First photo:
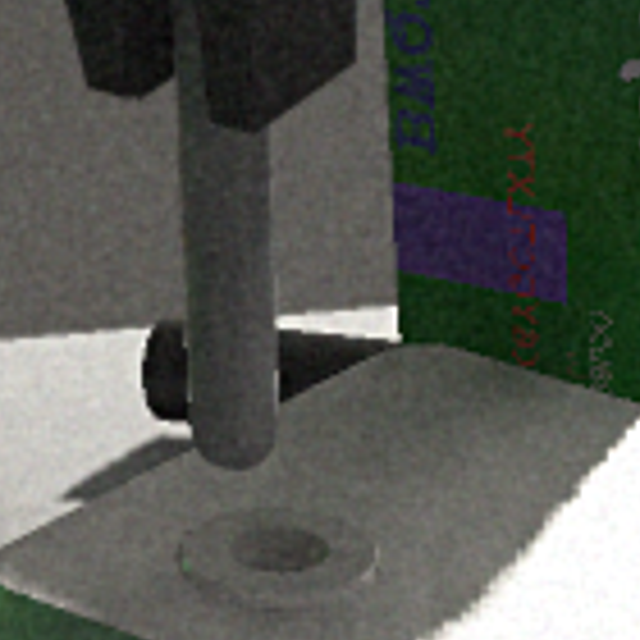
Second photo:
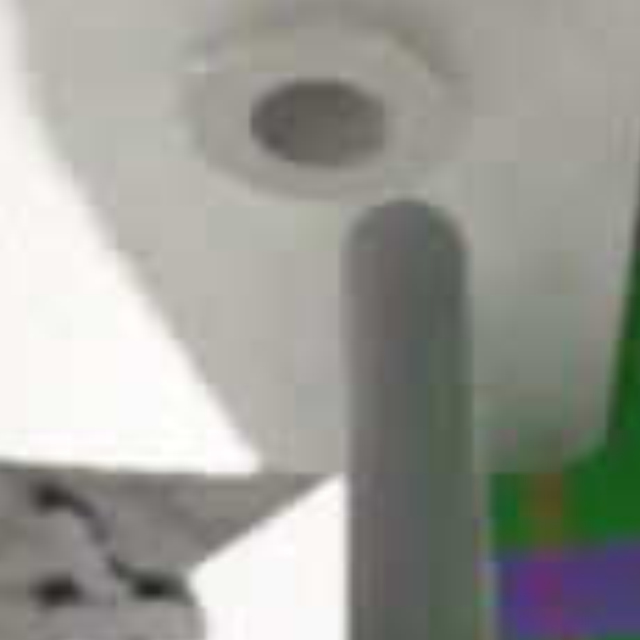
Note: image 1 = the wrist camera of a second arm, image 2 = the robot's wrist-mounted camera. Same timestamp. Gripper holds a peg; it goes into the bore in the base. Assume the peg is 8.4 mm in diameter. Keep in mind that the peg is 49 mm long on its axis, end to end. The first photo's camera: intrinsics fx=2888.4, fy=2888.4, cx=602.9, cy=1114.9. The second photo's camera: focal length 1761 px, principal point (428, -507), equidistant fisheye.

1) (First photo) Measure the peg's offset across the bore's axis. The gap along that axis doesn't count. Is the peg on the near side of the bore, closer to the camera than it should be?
No
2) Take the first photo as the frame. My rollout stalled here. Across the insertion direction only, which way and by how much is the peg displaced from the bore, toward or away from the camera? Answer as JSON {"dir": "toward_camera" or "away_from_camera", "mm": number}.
{"dir": "away_from_camera", "mm": 4}
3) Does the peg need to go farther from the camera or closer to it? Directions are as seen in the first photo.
Closer to the camera, by 4 mm.
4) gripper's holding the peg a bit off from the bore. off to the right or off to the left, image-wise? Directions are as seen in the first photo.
to the left
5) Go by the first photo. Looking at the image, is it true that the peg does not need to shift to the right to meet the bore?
No
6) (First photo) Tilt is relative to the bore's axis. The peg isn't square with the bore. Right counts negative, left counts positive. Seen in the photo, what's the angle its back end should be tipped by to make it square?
-1.6°
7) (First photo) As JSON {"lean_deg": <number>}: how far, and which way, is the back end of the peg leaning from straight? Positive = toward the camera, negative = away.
{"lean_deg": -1.7}
